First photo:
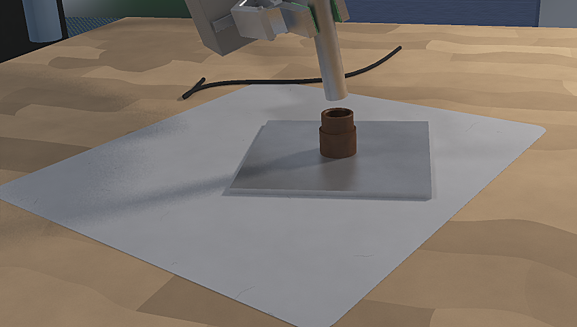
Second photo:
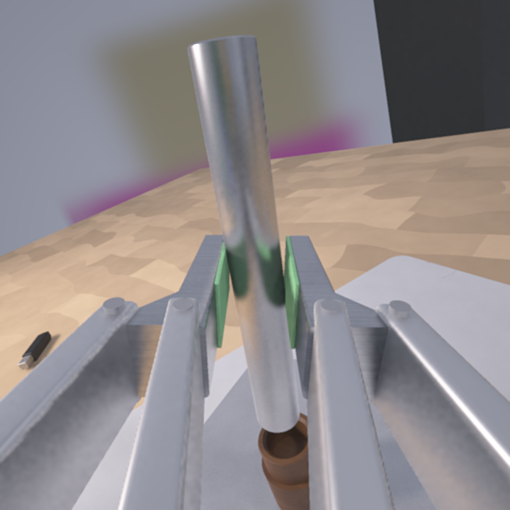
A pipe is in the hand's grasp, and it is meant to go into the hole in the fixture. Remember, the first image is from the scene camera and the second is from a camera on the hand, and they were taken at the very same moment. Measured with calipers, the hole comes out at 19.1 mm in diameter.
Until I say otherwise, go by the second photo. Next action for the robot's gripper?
Tilt the pipe's tail end 8° left and 3° farther from the camera, pivoting on its tip. Then slide it straight in.
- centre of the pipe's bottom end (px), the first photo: (336, 96)
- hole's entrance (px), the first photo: (337, 112)
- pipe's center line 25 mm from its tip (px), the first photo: (331, 66)
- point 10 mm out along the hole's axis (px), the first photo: (336, 100)
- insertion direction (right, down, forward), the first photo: [0.05, 0.92, 0.40]
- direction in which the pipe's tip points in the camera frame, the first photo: [0.20, 0.88, 0.43]
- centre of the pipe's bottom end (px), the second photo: (278, 413)
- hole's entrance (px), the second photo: (286, 435)
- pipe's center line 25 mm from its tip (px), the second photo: (271, 367)
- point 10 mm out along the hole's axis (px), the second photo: (280, 419)
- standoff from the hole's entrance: 13.5 mm
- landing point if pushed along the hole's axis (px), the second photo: (286, 435)
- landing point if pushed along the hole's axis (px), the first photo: (337, 112)
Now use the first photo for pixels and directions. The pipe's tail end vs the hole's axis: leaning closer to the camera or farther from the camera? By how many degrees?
3° closer
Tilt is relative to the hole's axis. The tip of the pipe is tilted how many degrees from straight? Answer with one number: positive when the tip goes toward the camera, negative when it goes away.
-3°
